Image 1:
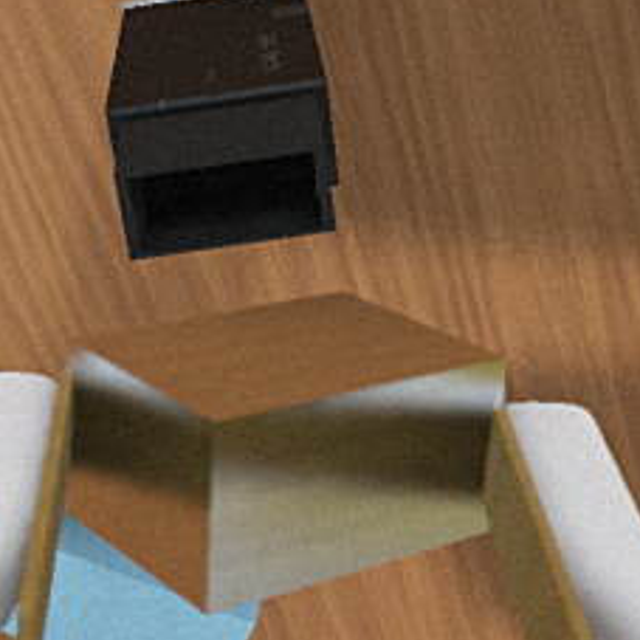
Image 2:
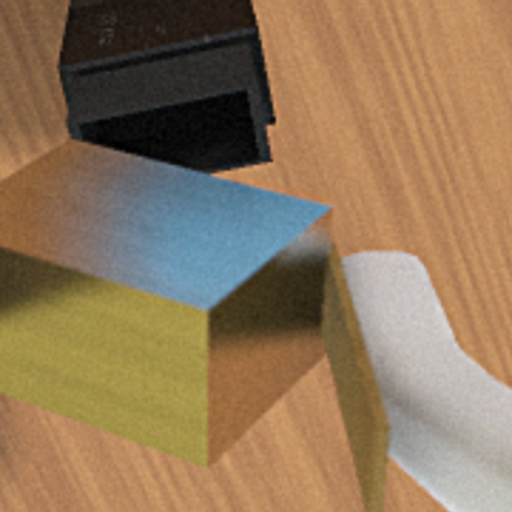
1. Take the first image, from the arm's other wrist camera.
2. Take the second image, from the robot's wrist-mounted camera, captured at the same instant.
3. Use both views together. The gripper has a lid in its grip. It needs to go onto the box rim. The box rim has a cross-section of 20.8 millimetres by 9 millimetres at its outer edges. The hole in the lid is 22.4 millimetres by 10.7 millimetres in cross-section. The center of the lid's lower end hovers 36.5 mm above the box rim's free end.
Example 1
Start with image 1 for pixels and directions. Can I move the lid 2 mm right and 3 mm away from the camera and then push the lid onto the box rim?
No. That move goes the wrong way. Tilt the lid's rear end 34° left and 4° away from the camera, pivoting on its leading end. Twist it 13° counterclockwise, as seen from its rear end. Move the lid 2 mm right and 3 mm toward the camera. Then slide it straight on.
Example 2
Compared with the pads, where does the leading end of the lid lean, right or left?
left
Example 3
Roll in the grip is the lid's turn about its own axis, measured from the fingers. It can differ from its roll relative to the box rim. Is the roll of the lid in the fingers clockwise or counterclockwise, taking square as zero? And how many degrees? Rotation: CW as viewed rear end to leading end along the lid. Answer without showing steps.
counterclockwise, 2°
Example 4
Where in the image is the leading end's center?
[207, 396]
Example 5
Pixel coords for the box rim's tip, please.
[226, 203]
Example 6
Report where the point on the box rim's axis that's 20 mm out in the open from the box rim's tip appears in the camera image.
[229, 282]
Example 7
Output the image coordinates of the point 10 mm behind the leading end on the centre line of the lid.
[284, 438]
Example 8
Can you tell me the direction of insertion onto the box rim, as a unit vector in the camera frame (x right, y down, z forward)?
[-0.04, -0.47, 0.88]
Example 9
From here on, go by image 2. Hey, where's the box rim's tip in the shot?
[170, 141]
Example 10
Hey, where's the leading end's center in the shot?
[197, 242]
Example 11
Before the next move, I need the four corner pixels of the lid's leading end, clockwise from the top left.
[72, 137], [334, 205], [327, 352], [79, 275]
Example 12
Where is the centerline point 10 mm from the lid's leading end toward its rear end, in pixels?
[132, 292]
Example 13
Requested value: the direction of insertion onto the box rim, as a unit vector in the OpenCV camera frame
[0.00, -0.41, 0.91]
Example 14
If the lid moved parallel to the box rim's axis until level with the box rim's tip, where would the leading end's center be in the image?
[186, 116]
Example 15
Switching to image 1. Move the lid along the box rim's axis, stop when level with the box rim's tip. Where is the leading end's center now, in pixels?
[206, 229]
